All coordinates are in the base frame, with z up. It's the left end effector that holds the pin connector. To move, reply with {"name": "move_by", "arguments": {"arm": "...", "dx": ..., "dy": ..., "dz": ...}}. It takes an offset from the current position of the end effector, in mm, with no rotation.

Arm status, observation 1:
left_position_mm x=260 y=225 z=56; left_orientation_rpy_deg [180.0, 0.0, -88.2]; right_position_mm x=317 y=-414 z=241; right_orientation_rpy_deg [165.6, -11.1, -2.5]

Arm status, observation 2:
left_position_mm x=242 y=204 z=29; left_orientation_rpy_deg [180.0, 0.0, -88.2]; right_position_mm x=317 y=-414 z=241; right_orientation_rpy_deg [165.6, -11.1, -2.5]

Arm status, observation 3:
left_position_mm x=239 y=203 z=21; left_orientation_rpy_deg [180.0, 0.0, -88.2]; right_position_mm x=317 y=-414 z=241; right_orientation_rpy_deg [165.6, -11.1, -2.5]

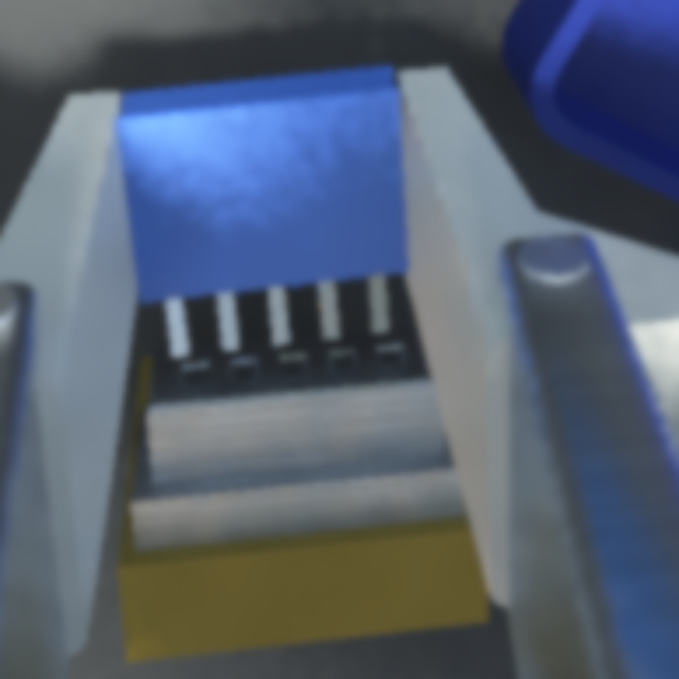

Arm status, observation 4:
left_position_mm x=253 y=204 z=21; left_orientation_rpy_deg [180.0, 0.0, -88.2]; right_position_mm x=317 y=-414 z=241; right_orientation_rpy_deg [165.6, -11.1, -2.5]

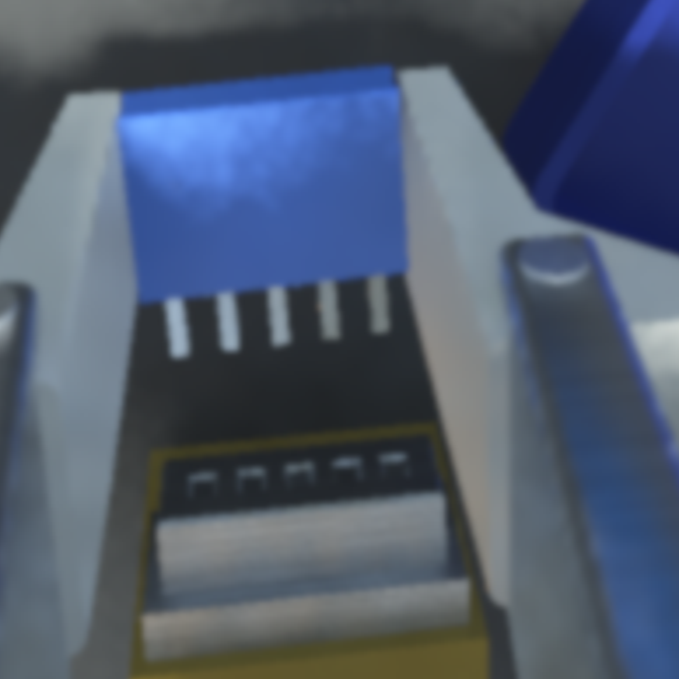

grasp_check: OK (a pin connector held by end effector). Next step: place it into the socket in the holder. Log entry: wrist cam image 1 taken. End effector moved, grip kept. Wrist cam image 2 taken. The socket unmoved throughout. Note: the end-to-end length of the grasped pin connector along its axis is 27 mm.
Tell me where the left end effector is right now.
x=253 y=204 z=21
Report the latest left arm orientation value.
[180.0, 0.0, -88.2]
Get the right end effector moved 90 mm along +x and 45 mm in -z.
{"name": "move_by", "arguments": {"arm": "right", "dx": 90, "dy": 0, "dz": -45}}
